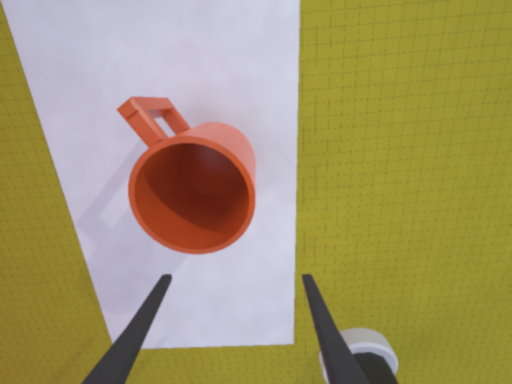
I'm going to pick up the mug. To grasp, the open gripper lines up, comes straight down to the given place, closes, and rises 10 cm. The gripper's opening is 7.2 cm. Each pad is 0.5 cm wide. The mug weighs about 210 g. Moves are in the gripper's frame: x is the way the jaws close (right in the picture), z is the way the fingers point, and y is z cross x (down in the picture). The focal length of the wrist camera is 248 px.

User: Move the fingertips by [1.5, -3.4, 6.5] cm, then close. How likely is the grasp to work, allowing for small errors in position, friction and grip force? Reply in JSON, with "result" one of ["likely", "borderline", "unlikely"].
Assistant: {"result": "likely"}
